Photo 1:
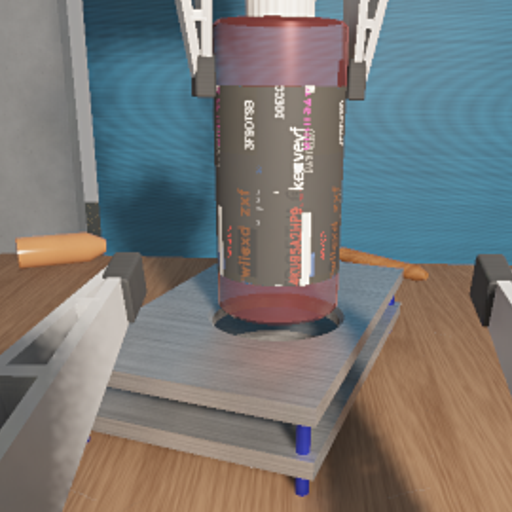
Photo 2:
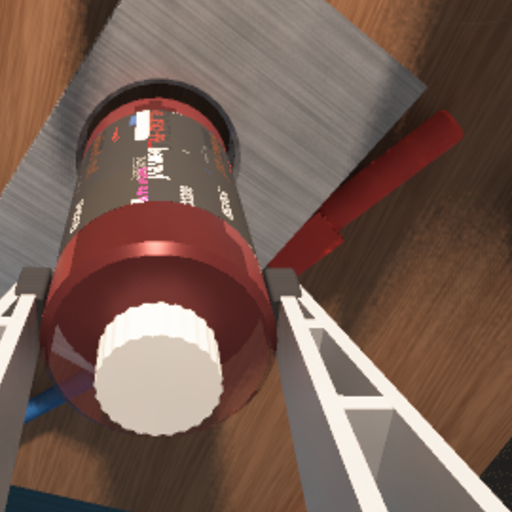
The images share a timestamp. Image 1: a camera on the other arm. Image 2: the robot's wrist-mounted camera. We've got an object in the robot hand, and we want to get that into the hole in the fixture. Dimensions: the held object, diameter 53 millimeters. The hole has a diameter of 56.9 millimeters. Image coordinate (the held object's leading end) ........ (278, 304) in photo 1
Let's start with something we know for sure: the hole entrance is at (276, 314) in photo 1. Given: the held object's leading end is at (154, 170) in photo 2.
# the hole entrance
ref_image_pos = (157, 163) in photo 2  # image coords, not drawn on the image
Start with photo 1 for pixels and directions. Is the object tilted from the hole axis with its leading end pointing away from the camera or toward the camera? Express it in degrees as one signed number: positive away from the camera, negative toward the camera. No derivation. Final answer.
0.1

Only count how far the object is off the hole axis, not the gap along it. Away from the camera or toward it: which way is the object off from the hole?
away

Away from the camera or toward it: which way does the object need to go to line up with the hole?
toward

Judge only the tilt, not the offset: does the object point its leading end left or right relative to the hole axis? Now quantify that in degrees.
Right, 0.4 degrees
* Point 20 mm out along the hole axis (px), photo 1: (276, 271)
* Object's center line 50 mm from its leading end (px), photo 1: (278, 193)
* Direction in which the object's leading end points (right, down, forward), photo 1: [-0.01, 0.94, 0.34]
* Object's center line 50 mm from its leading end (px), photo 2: (155, 228)
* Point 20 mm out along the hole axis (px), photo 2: (157, 183)
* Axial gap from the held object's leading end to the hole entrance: 4 mm
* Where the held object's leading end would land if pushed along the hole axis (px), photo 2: (154, 166)
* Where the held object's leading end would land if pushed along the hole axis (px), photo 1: (277, 313)
